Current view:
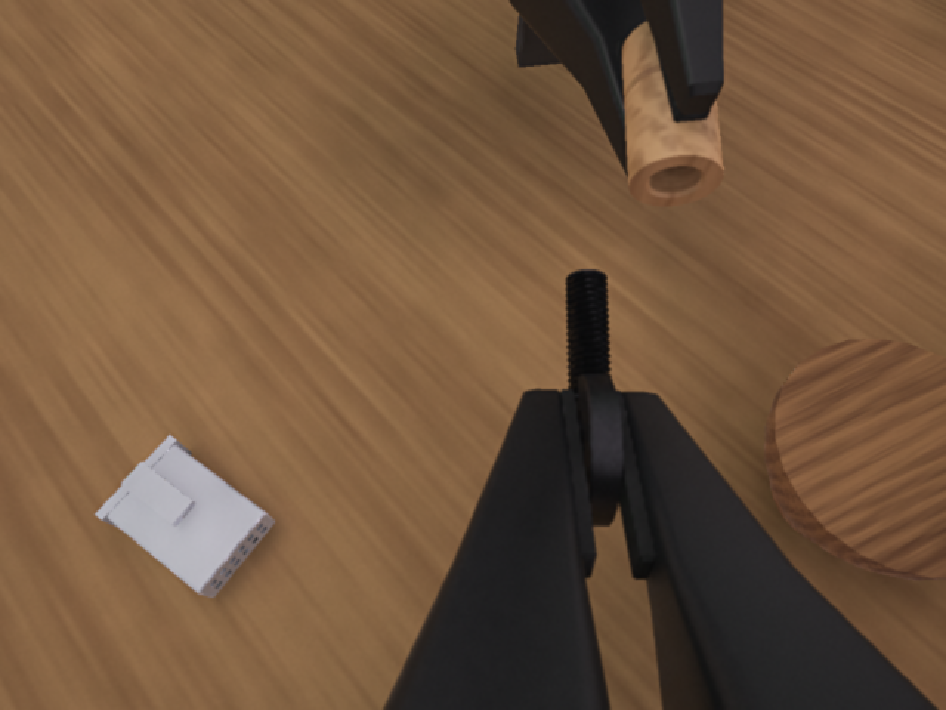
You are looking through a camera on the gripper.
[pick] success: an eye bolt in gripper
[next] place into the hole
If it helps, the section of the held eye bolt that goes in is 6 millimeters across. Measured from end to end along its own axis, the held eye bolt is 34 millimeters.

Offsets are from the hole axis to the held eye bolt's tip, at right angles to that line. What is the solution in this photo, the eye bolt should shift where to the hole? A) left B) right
B

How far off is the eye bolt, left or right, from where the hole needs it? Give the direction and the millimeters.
12.7 mm left

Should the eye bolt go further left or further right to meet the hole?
right

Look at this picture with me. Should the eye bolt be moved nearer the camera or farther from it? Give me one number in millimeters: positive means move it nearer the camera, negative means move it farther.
+2.8 mm

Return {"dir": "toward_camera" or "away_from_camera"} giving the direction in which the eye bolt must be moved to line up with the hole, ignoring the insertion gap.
{"dir": "toward_camera"}

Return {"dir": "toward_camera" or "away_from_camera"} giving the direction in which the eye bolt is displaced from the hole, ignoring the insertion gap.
{"dir": "away_from_camera"}
